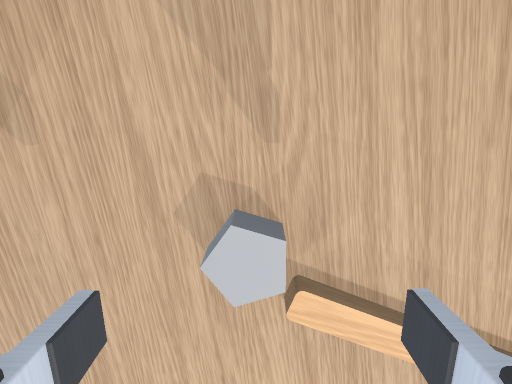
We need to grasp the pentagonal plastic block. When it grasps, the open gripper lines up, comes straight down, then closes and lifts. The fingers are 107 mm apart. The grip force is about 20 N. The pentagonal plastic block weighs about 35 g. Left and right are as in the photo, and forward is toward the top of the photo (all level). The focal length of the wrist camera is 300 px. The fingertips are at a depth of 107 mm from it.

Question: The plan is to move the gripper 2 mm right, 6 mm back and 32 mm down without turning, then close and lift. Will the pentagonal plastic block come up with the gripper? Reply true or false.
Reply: false
